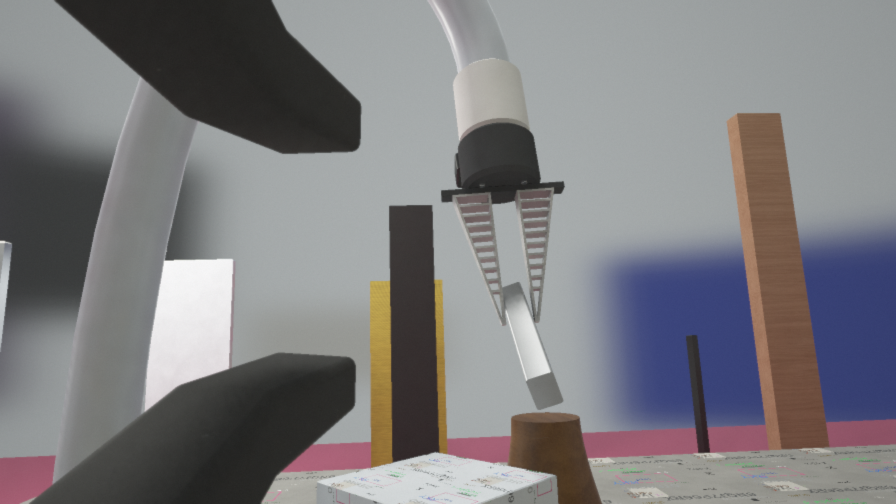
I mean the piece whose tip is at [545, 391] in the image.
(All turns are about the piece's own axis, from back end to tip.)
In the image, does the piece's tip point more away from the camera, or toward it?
Toward
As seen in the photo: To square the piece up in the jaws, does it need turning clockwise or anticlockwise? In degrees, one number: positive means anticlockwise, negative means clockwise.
-18
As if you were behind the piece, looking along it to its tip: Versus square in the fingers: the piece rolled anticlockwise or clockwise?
Clockwise
